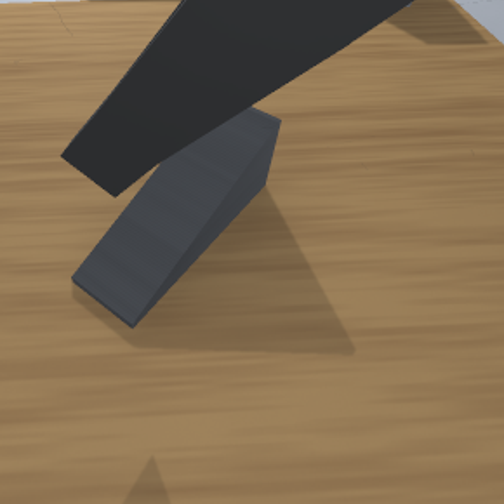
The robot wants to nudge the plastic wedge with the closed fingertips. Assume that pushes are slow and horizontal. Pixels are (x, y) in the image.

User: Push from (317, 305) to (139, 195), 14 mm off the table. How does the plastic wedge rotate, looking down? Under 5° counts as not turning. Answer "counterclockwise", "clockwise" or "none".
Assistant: clockwise
